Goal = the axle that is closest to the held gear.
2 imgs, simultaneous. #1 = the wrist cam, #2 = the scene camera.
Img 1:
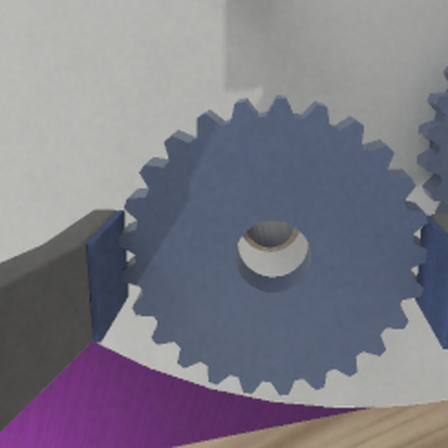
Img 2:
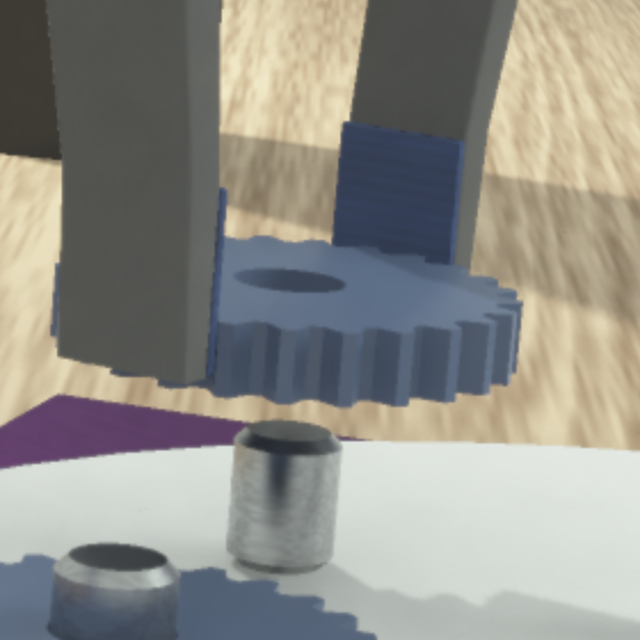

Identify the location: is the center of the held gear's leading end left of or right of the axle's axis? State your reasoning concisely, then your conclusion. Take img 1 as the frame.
Leading end at [273, 243], axle at [269, 223]
Gap along the axis ≈ 10.2 mm
Pushed straight on, it lands at [273, 229]
Its miss has a component of 3.5 px right
Scale that way ≈ 4.63 px/mm
Offset = 3.5 / 4.63 = 0.8 mm
Answer: Right
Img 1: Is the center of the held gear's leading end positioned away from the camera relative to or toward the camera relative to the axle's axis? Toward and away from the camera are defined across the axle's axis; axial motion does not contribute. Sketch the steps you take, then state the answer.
Img 1: leading end at [273, 243], axle at [269, 223]
Img 2: leading end at [284, 350], axle at [289, 430]
Let g be the gap along the axis, d the offset away from img 1's camera, and s the offset to the right in img 1
s ≈ 0.7 mm
In img 1 it looks 3.9 mm out along the axis: 0.26 g + 0.97 d - 0.01 s = 3.9
In img 2 it looks 9.9 mm out along the axis: 0.97 g + 0.12 d - 0.21 s = 9.9
Solving: g = 10.2 mm, d = 1.3 mm
Answer: Away
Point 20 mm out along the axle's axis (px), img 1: [269, 251]
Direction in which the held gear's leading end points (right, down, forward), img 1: [0.02, -0.28, 0.96]
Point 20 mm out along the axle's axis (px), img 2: [302, 274]
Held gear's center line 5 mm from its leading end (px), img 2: [287, 311]
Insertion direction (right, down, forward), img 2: [-0.09, 0.97, 0.20]
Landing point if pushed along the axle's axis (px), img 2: [277, 429]
